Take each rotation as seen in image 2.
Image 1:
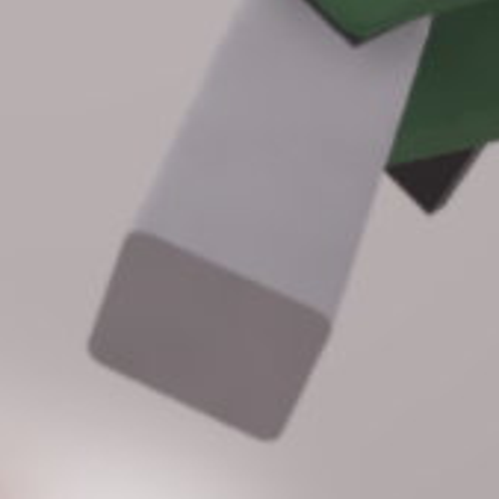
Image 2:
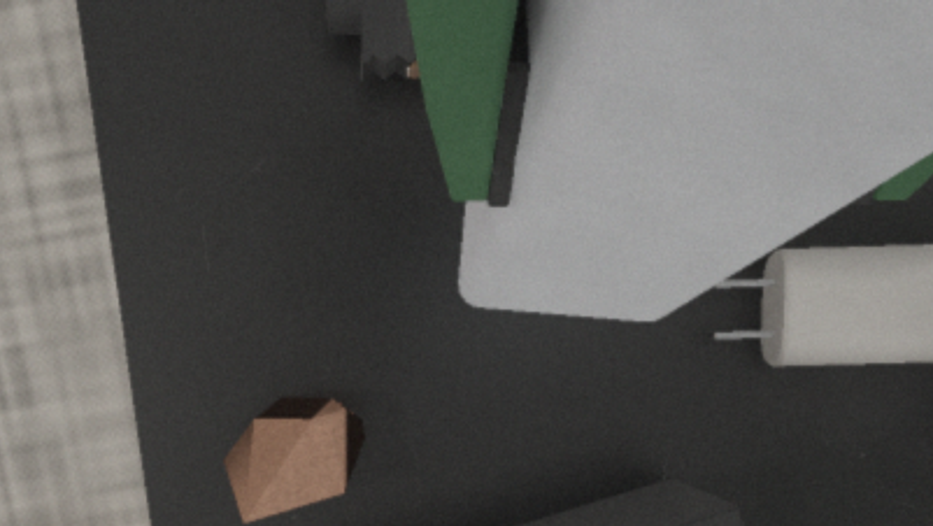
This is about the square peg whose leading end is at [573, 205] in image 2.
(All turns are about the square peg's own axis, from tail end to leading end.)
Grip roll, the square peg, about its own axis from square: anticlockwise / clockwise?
Clockwise
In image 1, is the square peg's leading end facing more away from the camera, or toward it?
Toward
